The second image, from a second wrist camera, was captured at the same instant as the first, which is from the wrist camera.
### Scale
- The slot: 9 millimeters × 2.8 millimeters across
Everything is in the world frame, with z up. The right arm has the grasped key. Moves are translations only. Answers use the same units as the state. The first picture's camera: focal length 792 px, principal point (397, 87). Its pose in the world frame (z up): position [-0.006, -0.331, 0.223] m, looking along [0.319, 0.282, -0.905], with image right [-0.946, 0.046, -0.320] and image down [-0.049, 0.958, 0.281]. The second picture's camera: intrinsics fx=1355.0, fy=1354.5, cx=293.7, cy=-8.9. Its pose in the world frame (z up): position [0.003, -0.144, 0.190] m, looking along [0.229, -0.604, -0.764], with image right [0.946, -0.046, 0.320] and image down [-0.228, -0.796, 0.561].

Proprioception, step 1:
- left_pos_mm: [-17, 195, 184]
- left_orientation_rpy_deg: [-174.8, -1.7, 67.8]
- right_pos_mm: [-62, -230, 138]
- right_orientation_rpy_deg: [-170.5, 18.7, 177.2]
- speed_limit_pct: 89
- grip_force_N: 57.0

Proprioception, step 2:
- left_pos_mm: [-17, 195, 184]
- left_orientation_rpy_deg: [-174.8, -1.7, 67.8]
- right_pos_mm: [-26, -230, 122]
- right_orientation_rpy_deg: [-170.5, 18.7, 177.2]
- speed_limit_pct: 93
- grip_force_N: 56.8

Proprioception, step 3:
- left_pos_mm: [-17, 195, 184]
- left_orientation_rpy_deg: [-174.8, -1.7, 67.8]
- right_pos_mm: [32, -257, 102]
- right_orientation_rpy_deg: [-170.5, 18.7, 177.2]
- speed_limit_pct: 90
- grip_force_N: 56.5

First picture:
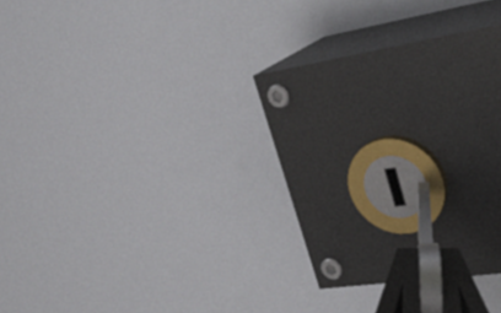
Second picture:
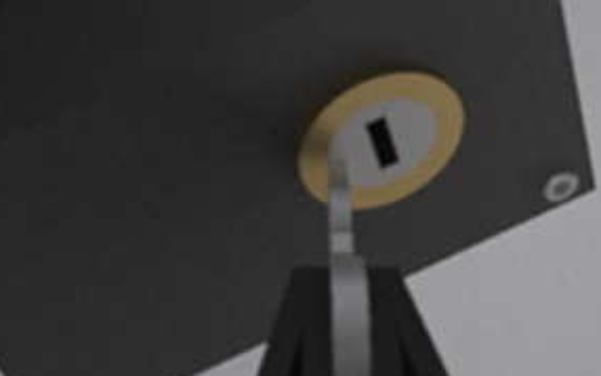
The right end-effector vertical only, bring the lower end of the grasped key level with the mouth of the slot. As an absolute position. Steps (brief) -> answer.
Now at [32, -257, 102]
Move by [0, 0, -2]
x: 32 + 0 = 32
y: -257 + 0 = -257
z: 102 - 2 = 100
=> [32, -257, 100]
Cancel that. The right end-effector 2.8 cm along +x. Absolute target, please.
[60, -257, 102]
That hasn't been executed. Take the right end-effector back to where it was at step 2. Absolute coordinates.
[-26, -230, 122]
